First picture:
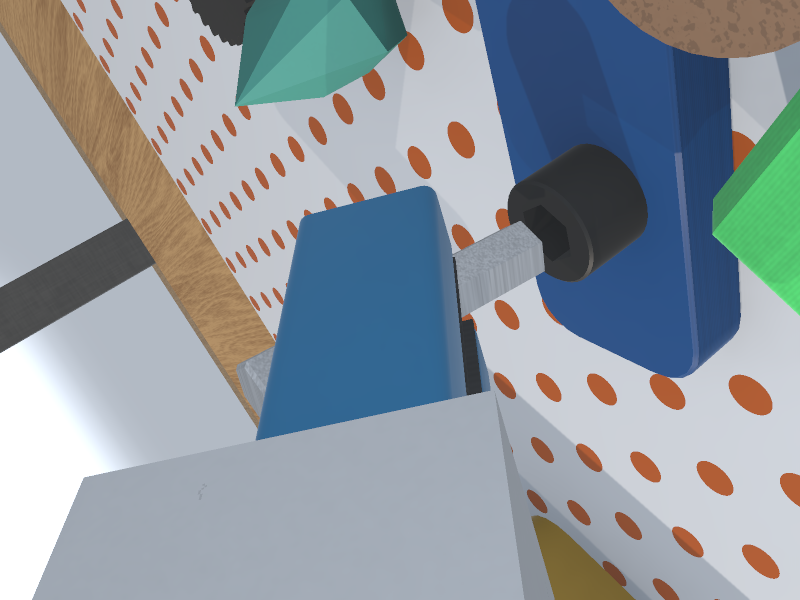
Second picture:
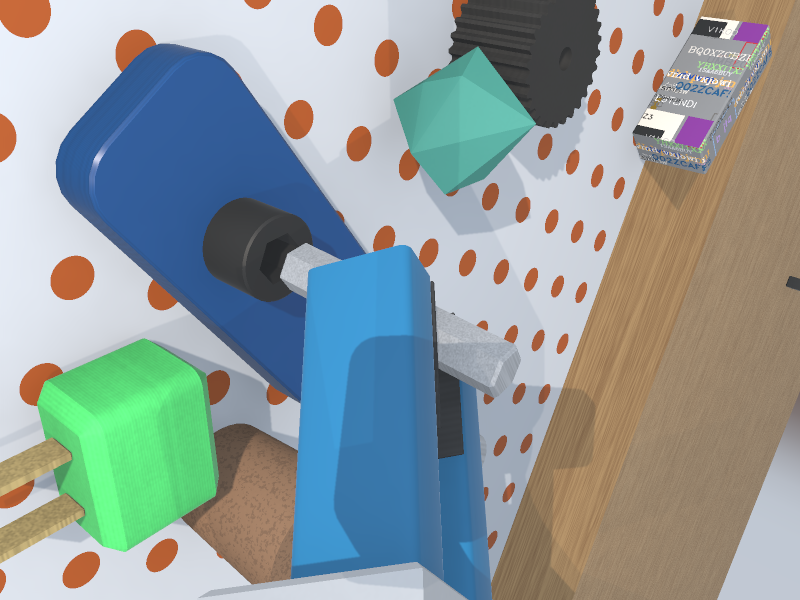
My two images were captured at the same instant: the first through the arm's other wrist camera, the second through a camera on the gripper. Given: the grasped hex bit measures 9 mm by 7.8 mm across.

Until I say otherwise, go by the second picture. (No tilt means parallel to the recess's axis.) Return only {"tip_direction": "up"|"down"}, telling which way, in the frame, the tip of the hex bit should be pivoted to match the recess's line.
{"tip_direction": "down"}
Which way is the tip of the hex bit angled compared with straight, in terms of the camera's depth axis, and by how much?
Toward the camera, 7°
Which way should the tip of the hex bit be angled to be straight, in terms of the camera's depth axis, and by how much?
Away from the camera, 7°
